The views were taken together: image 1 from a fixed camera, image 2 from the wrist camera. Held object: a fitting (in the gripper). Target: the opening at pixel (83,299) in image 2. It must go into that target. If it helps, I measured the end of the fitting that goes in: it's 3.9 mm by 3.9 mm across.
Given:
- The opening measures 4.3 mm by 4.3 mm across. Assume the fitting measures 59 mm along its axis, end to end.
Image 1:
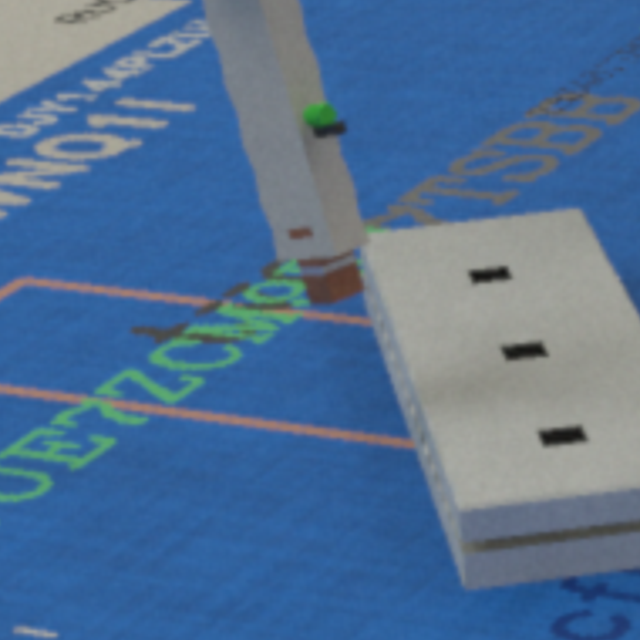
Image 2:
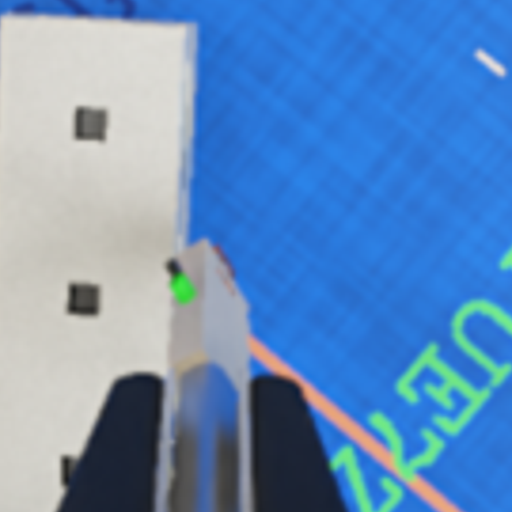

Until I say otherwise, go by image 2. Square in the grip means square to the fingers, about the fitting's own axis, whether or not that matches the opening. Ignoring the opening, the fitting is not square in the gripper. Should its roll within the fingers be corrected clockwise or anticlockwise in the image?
Clockwise

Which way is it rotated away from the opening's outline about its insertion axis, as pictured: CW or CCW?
CCW

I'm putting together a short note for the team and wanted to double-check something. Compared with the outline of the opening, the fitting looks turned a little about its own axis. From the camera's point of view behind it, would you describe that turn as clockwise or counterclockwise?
Counterclockwise

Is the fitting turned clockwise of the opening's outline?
No.

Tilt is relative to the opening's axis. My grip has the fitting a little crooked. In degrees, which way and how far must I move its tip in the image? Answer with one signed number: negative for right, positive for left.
-9.9°

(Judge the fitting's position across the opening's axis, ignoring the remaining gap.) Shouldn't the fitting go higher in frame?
No

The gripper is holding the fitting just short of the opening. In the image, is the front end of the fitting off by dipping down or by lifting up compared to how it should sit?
up

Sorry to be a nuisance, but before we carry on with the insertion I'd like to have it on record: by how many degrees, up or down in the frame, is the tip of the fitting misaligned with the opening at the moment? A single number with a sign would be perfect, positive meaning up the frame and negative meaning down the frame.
+12.0°

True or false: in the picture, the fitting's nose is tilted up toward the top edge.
True

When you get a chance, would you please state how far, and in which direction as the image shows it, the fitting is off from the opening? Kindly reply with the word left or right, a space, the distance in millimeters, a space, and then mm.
right 18.8 mm

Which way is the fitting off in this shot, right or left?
It's off to the right.
